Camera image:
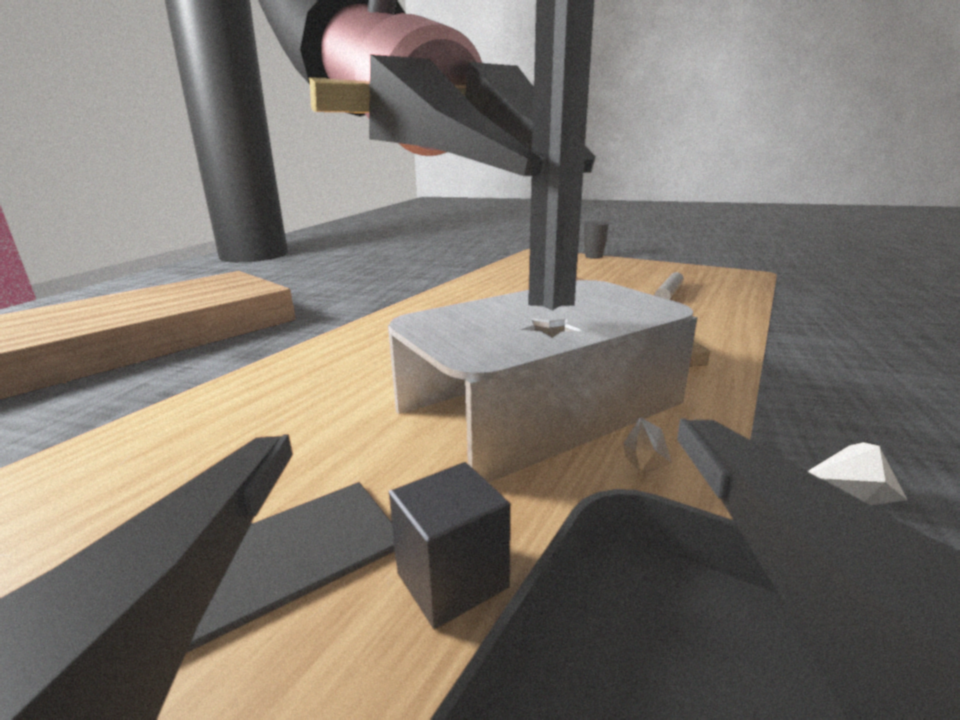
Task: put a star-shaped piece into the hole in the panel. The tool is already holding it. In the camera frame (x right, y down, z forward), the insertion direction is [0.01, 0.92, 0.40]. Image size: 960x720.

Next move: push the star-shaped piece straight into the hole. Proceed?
Yes. It's lined up and straight, so guide it straight in.

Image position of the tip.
[550, 303]

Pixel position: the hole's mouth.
[550, 326]

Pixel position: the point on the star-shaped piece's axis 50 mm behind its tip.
[556, 175]

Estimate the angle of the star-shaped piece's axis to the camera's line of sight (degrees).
73°

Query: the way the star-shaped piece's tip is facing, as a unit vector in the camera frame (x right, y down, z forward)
[0.01, 0.92, 0.40]

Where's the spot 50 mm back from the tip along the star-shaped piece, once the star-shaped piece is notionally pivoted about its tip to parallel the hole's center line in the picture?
[556, 175]

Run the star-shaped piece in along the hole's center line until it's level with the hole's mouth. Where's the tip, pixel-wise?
[549, 326]

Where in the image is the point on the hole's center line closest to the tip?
[551, 303]
